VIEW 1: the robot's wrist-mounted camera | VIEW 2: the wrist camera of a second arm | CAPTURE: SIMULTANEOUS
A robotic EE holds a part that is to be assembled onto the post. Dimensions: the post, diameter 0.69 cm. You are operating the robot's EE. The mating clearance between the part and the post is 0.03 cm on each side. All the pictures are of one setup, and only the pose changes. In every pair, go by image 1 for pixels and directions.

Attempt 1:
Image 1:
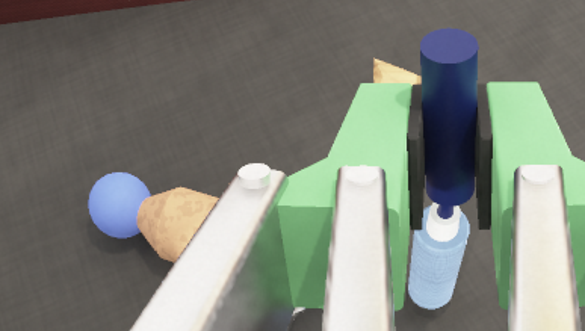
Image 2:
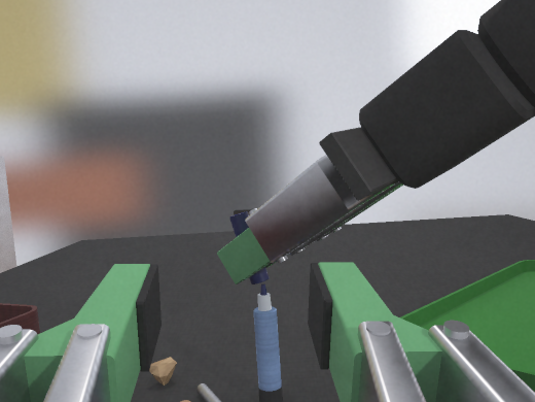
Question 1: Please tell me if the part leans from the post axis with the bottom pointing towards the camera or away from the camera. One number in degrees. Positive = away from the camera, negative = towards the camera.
-13
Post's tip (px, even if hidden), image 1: [447, 200]

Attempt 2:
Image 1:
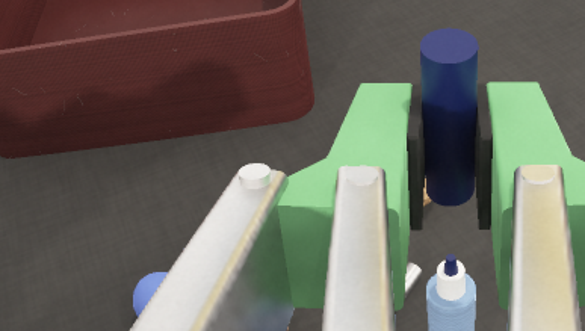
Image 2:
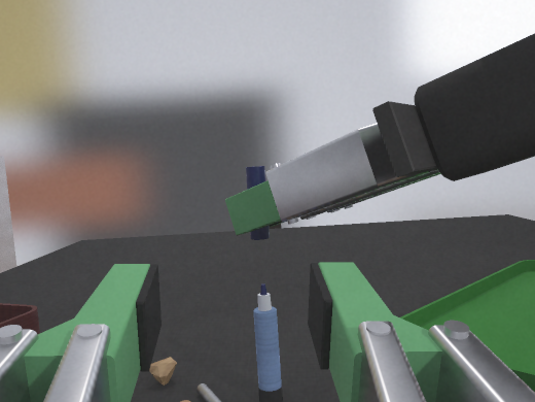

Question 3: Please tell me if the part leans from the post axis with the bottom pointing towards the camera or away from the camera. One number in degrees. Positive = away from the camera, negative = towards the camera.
0
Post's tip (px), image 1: [450, 257]

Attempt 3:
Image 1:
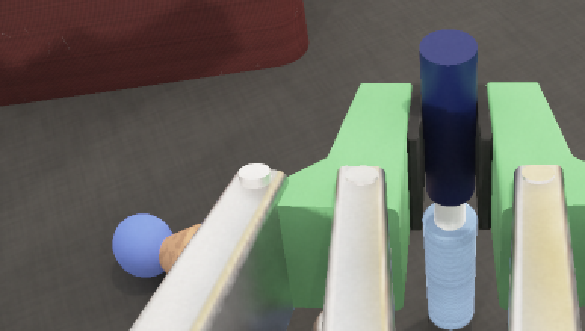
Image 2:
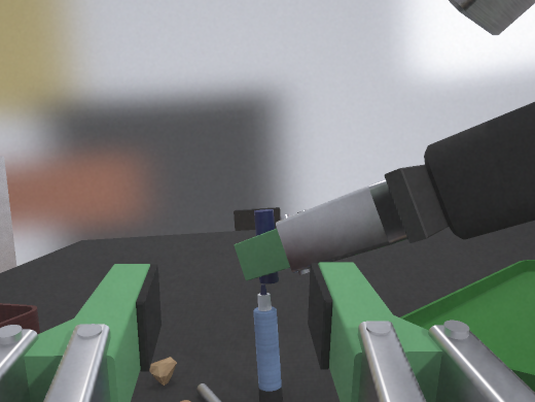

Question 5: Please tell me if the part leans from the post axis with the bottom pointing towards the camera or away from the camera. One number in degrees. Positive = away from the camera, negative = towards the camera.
-1
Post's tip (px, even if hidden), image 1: [449, 179]
